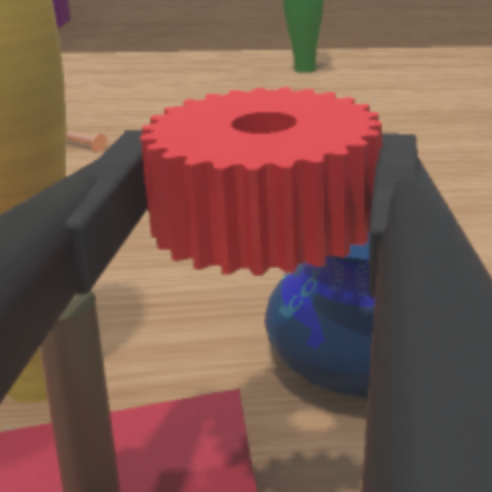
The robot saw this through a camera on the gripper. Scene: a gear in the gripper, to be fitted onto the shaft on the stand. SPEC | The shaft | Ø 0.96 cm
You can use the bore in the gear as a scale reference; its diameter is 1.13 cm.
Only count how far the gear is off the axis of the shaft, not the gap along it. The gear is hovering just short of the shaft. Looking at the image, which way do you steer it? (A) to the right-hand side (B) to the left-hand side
B

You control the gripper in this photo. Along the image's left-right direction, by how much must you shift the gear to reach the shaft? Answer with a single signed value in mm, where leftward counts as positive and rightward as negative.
+34.8 mm

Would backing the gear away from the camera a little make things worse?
Yes

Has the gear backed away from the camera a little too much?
Yes
